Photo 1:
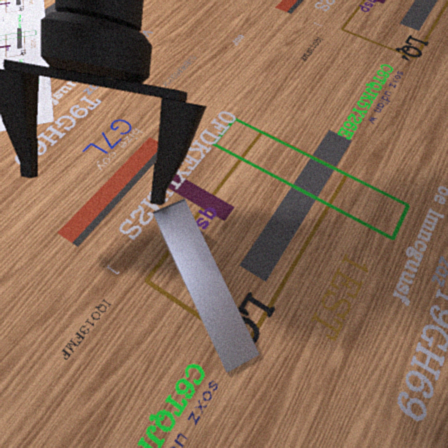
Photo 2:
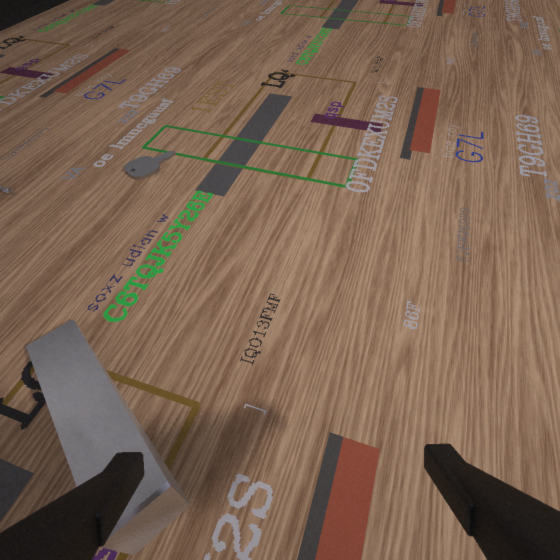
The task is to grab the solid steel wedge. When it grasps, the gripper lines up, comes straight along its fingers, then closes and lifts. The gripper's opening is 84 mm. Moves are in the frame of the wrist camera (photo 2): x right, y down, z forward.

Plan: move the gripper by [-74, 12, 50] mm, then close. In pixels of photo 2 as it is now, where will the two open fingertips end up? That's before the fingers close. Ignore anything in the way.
[12, 436] and [207, 431]

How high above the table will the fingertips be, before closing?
10 mm

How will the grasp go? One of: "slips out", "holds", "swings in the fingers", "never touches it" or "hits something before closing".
holds
